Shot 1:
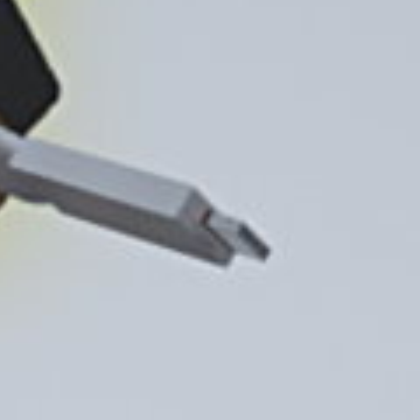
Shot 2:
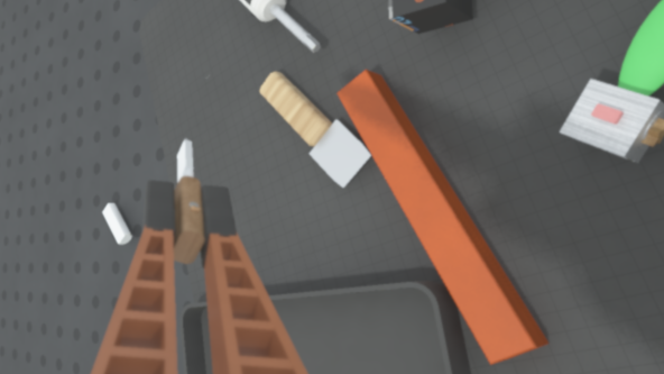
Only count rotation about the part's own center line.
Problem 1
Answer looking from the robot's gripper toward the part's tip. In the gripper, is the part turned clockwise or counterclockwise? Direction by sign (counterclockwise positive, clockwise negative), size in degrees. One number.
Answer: -15
